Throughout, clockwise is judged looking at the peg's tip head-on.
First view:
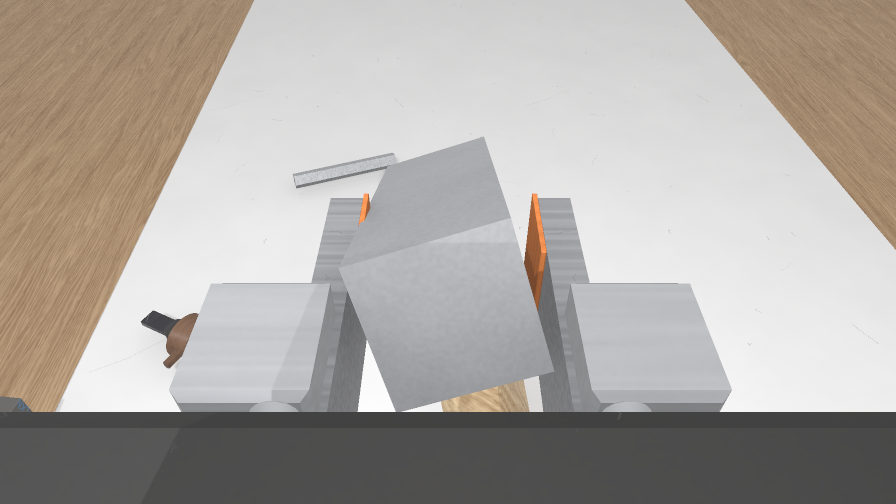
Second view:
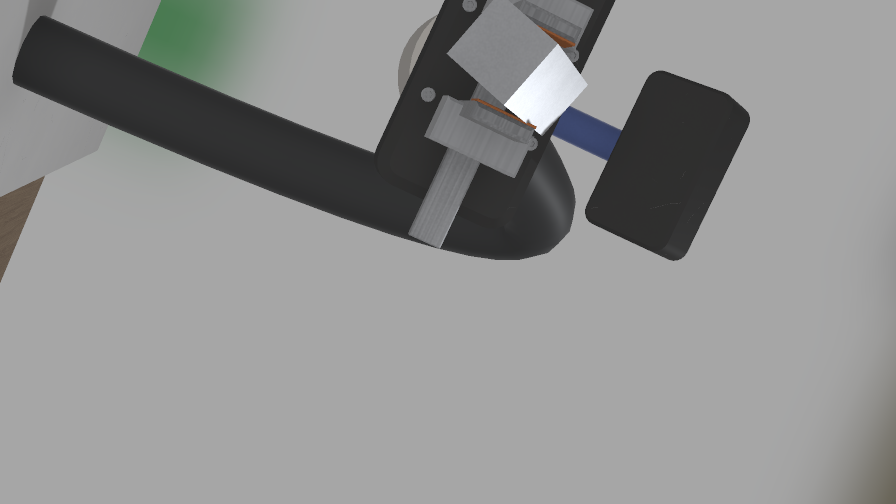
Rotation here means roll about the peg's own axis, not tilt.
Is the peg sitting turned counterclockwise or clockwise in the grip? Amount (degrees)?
17 degrees clockwise
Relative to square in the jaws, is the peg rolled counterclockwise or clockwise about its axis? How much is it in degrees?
17 degrees clockwise
